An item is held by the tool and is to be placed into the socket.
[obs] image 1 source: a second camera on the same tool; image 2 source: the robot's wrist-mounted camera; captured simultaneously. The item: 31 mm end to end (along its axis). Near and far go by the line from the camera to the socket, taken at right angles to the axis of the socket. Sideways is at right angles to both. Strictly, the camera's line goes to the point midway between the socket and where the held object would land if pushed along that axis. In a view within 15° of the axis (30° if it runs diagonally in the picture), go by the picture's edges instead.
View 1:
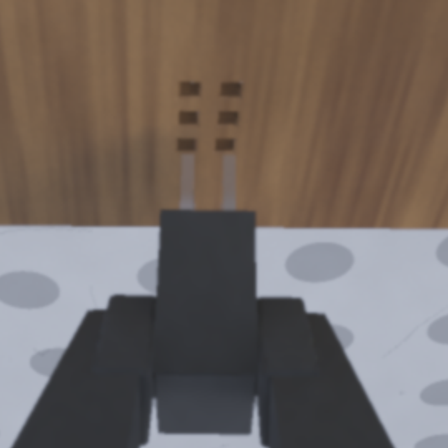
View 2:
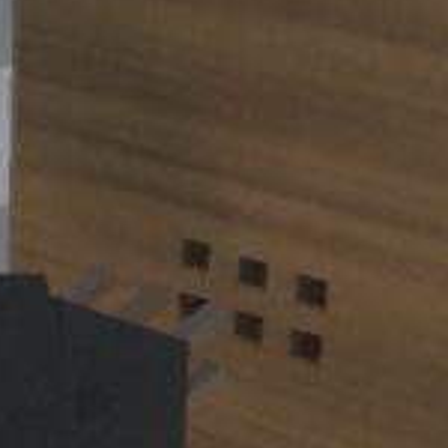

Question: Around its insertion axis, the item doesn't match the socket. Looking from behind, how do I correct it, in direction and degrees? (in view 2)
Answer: Clockwise by 3°
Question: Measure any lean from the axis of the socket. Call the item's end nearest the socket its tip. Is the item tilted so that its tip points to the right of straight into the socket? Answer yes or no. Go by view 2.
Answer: yes
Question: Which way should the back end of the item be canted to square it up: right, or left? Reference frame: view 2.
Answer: It should be canted right.
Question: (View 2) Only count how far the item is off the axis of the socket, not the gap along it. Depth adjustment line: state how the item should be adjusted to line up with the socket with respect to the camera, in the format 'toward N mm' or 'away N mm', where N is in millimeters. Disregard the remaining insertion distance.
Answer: toward 2.5 mm
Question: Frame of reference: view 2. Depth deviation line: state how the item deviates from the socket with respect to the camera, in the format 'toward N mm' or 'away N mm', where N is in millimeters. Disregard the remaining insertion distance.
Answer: away 2.5 mm
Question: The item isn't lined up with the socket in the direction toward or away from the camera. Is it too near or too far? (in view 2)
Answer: Too far
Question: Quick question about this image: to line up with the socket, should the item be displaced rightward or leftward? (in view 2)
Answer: It should be displaced rightward.
